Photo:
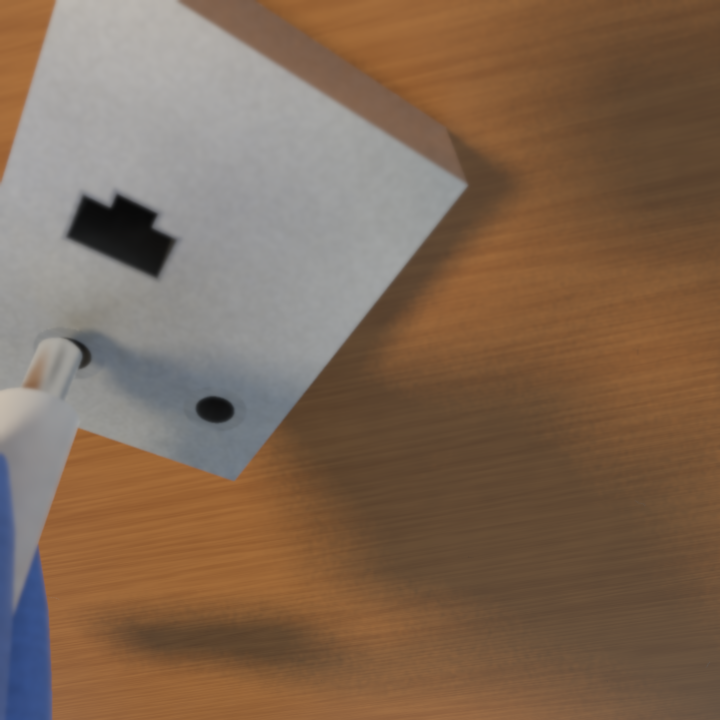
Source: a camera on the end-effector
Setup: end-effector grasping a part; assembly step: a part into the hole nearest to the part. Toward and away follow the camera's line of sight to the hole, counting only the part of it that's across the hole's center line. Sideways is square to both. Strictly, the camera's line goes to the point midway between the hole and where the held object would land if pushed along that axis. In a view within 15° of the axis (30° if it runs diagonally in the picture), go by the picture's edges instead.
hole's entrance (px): [69, 353]
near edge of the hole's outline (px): [76, 339]
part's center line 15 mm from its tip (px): [24, 440]
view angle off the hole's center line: 44°
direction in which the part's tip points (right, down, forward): [0.00, -0.76, 0.65]
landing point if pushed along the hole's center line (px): [69, 333]
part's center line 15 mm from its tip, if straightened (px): [23, 428]
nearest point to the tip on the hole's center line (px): [62, 368]

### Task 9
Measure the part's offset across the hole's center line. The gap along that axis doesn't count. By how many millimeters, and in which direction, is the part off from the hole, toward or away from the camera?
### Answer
3.7 mm toward the camera

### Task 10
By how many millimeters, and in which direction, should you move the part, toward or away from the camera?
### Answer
3.7 mm away from the camera

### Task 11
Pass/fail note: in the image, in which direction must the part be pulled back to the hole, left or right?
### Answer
Right

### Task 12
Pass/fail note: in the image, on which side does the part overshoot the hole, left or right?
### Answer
Left

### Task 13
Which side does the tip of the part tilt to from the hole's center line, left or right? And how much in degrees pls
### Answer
left, 3°

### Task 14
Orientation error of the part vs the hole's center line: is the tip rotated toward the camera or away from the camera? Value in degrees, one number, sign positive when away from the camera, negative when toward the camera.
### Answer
-9

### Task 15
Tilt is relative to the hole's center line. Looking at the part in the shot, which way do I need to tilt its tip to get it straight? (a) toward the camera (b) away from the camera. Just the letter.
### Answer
b
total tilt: 9°
